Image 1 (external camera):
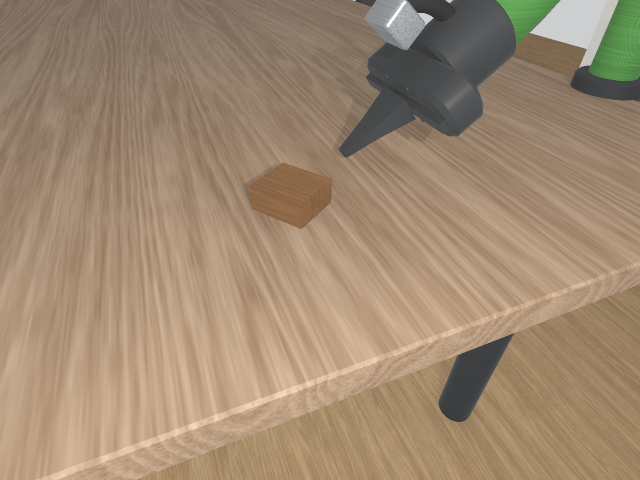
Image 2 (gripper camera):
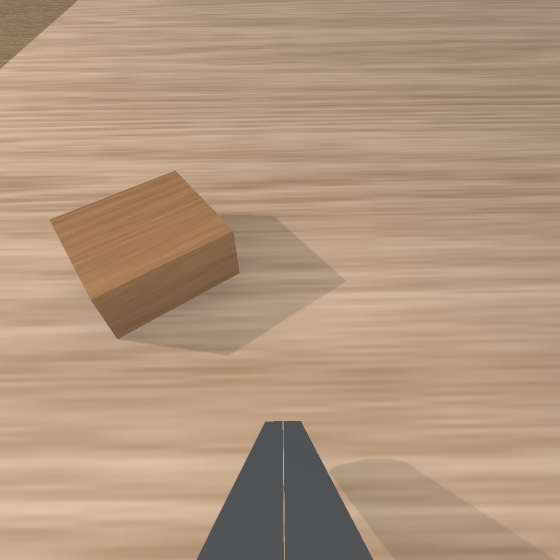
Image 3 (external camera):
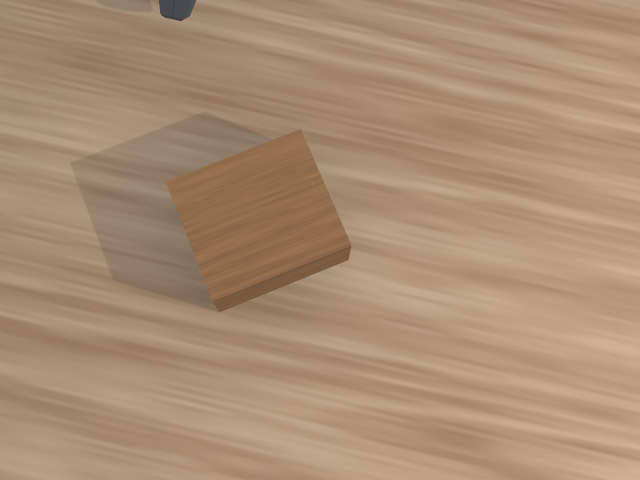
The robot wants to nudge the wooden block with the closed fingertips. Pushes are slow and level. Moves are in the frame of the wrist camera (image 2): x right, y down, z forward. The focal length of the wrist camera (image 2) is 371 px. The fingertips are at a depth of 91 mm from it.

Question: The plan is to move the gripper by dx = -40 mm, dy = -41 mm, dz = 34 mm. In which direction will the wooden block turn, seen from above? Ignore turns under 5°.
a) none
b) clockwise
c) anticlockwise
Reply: a

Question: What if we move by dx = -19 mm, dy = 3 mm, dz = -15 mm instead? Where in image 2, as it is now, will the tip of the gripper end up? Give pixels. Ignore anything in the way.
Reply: [193, 475]
